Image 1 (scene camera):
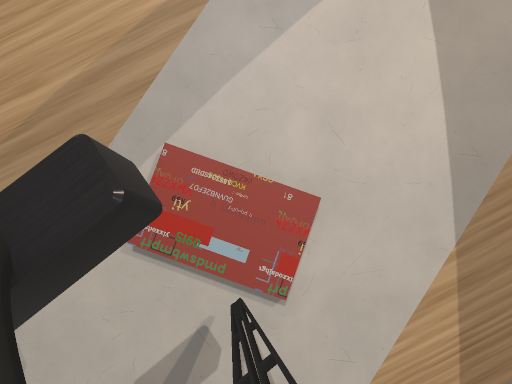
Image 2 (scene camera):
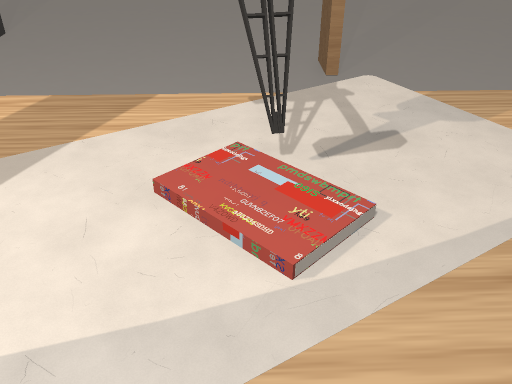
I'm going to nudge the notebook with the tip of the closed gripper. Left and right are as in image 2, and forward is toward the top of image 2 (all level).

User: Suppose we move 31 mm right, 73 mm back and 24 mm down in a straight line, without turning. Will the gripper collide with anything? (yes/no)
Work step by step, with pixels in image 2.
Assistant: Path of the gripper's tip: (278, 133) to (326, 210)
Height above the table: 29 mm to 5 mm
After 56 mm, a finger hits the notebook at (312, 182).
Answer: yes
